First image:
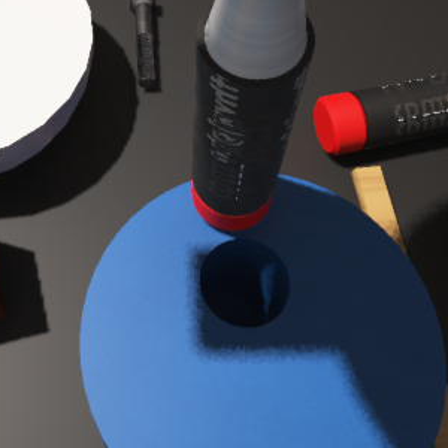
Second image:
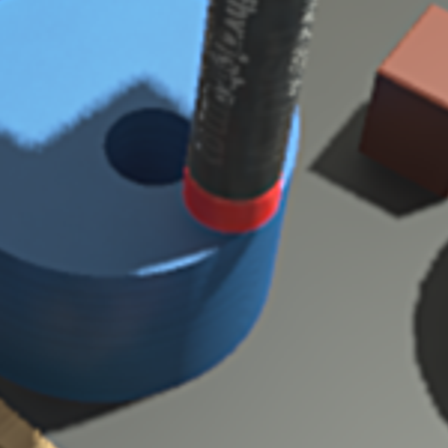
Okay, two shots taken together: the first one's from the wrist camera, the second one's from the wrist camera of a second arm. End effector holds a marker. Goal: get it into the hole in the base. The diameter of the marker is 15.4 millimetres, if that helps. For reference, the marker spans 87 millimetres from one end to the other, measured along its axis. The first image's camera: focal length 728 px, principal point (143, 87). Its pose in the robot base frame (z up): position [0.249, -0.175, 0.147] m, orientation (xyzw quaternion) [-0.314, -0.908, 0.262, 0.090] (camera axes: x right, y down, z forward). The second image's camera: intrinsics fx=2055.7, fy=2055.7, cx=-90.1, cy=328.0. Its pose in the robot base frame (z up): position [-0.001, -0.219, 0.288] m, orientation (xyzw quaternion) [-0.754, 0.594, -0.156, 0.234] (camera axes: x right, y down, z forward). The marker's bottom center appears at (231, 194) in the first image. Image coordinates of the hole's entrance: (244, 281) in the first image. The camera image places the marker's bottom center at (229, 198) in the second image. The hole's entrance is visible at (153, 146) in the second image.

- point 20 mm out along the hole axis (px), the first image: (259, 243)
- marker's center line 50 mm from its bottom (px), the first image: (252, 54)
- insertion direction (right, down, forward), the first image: [0.00, 0.53, 0.85]
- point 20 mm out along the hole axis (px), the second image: (161, 69)
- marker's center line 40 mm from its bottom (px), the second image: (257, 26)
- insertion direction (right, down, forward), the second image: [0.04, 0.54, 0.84]
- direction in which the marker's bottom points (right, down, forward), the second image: [0.03, 0.58, 0.81]
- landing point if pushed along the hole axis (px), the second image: (228, 204)
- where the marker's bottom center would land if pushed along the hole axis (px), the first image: (230, 197)
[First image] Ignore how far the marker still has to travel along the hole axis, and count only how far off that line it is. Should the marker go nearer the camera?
Yes
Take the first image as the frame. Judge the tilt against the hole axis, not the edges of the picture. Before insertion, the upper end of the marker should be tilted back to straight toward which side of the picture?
Right
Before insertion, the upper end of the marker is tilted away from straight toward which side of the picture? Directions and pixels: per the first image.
Left
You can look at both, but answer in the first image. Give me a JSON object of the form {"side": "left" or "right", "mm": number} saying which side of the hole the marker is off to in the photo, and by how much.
{"side": "left", "mm": 7.1}
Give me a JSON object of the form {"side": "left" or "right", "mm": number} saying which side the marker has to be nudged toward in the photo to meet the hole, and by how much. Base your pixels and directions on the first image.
{"side": "right", "mm": 7.1}
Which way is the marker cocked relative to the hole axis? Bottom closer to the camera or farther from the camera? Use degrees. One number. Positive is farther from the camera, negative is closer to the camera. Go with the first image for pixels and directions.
2.5
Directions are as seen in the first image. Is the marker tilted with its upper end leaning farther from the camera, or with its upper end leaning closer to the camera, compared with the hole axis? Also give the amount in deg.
closer, 2.5 degrees
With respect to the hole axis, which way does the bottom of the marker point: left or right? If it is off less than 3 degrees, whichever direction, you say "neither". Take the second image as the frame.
neither
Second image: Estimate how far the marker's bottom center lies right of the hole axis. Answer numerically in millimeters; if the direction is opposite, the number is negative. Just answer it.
13.3
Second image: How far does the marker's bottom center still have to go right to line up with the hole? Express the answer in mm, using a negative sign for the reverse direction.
-13.3
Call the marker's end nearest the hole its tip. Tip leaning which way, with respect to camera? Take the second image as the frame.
Toward the camera.
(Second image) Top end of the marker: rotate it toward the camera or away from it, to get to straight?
Toward
